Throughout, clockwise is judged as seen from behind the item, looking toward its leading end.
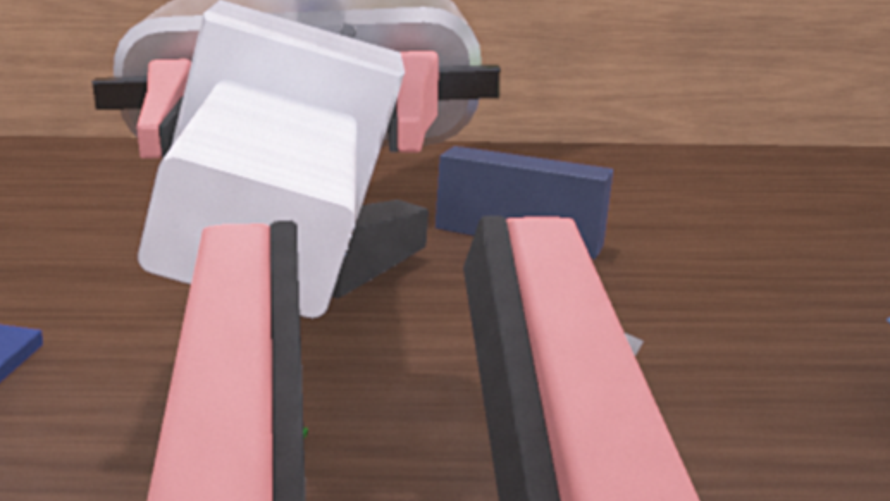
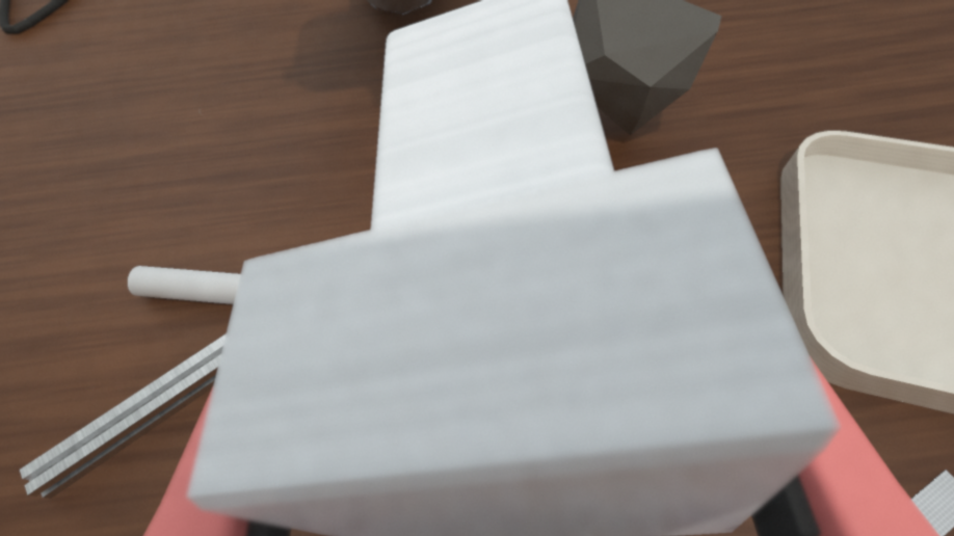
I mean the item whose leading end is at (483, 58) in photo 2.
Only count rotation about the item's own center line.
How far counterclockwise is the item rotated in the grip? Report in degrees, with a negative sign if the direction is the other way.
+18.4
